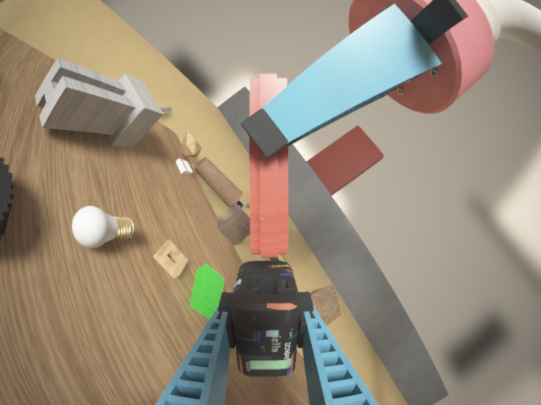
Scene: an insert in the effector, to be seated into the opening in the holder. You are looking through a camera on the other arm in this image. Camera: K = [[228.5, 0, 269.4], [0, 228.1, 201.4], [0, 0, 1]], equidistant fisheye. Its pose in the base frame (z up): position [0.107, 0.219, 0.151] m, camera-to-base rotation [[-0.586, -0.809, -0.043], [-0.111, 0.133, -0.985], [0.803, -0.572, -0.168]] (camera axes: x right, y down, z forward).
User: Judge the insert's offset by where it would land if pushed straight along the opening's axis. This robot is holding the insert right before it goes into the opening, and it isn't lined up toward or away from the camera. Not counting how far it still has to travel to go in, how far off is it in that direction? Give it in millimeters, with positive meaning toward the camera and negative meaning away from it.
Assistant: -10.0 mm

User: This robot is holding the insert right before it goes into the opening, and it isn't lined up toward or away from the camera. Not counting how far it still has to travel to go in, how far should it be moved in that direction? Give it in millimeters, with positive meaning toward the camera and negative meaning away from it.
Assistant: +10.0 mm

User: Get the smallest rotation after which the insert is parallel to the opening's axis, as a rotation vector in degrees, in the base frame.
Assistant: [-1, 0, 2]

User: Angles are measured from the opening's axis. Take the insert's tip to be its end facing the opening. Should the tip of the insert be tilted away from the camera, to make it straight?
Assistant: Yes

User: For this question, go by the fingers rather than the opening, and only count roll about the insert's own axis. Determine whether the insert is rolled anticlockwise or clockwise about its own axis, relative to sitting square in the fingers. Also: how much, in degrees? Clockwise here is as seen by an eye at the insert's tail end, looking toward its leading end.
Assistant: 0°

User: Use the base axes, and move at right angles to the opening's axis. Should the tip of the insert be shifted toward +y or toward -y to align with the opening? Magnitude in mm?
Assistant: 10.1 mm +y

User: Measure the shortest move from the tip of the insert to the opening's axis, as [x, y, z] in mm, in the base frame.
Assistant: [-0.1, 10.1, 0.1]

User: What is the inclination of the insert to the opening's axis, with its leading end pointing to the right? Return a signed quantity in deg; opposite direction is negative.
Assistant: 0

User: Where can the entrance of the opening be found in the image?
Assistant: (267, 283)

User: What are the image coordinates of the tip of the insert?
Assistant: (269, 252)

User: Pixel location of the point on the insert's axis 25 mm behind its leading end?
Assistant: (269, 197)

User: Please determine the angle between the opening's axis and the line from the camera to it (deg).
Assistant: 62

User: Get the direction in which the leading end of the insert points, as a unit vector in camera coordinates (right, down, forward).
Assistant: [0.01, 1.00, 0.10]

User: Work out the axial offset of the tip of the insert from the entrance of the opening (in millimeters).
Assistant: 11.3

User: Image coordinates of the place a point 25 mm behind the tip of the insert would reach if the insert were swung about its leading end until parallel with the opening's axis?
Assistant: (269, 198)

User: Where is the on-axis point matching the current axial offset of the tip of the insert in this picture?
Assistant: (266, 260)

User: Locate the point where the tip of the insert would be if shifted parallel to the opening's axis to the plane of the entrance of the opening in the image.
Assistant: (269, 274)
